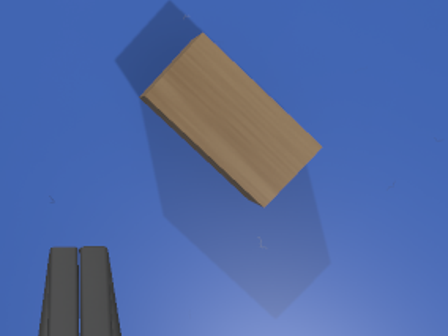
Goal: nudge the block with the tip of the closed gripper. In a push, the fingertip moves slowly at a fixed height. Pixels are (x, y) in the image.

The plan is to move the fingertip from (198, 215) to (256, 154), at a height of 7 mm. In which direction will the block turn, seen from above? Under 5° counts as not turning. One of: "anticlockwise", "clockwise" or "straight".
anticlockwise
